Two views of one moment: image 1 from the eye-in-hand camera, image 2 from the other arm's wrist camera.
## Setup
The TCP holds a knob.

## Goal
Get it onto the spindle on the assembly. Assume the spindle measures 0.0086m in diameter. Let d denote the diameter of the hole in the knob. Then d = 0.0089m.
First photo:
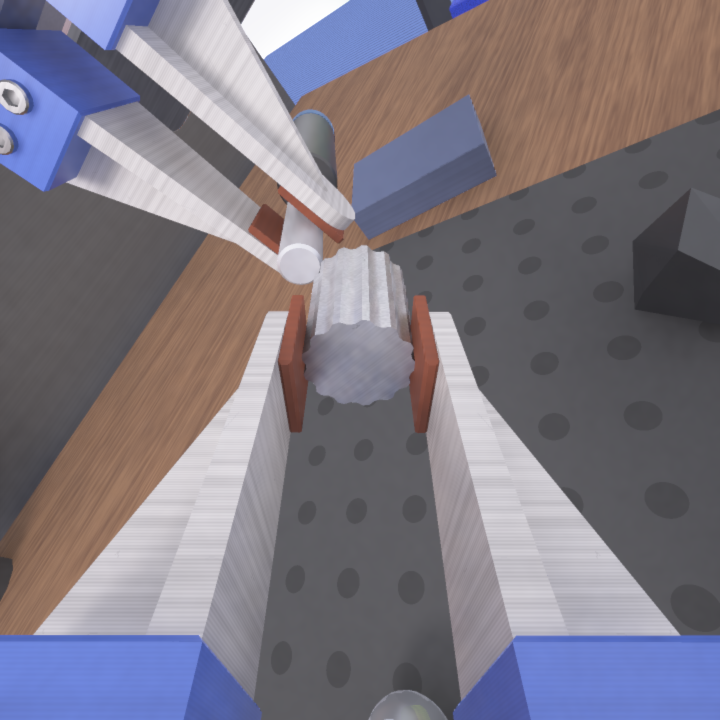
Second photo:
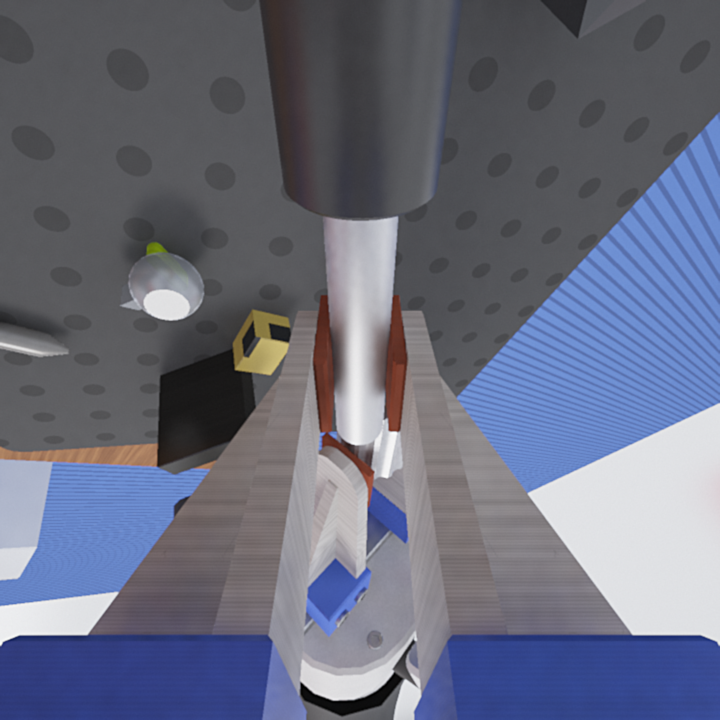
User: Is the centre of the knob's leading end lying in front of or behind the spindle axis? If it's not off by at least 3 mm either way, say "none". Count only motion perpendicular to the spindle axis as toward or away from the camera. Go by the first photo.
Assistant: behind
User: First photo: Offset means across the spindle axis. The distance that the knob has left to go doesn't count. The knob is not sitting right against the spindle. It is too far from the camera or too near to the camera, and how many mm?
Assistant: Too far from the camera, by 3.9 mm.
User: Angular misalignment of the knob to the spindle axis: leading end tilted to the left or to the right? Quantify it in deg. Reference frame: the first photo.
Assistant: 4° right
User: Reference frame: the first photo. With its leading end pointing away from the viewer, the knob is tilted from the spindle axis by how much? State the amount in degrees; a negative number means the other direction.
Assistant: -1
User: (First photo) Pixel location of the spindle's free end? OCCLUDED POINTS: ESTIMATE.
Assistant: [299, 266]
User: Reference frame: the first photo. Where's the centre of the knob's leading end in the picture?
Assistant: [359, 287]
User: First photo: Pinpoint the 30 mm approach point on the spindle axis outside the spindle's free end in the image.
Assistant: [290, 374]
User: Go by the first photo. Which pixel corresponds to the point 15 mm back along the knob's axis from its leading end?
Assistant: [359, 336]
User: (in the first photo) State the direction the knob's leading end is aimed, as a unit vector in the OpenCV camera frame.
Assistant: [0.00, -0.67, 0.75]
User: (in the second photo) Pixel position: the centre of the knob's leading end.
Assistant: [380, 386]
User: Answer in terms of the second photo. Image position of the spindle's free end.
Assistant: [359, 426]
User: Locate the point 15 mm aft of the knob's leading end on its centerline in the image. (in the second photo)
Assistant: [374, 429]
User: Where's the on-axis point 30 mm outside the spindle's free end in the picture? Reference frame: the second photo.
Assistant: [359, 498]
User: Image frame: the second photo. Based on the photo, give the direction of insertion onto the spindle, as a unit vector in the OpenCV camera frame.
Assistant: [0.00, -0.69, -0.73]
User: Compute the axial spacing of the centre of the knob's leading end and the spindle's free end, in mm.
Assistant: 1.4
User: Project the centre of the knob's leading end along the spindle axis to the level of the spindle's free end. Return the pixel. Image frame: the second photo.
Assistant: [381, 382]
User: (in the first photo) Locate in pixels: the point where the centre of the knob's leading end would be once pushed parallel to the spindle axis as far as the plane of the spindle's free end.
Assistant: [358, 283]
